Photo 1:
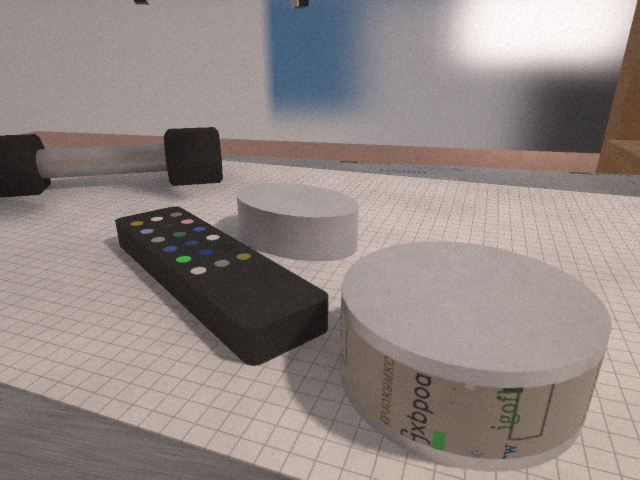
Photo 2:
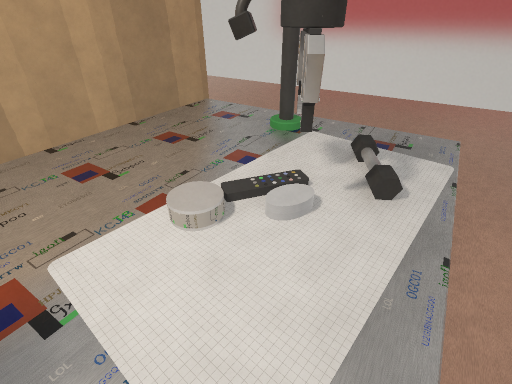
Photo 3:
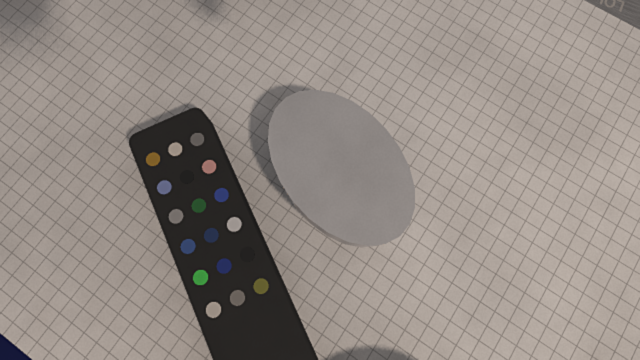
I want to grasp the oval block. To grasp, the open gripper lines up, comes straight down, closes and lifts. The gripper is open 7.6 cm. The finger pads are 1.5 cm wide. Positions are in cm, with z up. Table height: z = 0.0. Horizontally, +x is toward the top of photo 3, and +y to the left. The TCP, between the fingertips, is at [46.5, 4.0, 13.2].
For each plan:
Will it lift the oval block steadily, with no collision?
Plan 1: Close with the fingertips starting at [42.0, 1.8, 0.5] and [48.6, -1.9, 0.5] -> Yes
